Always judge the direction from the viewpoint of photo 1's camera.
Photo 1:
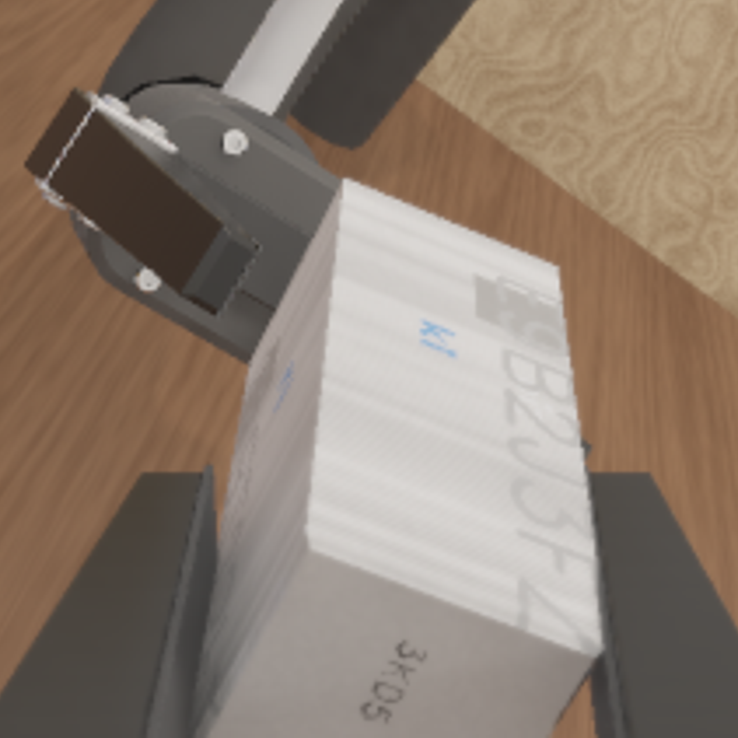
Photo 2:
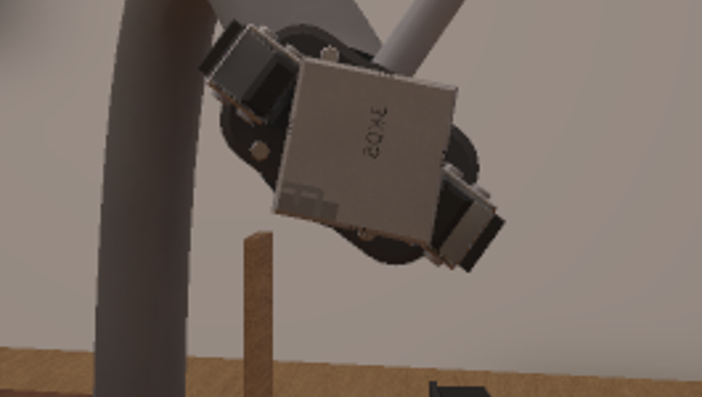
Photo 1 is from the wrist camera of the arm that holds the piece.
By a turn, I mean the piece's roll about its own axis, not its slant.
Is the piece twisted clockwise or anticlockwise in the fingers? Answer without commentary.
clockwise
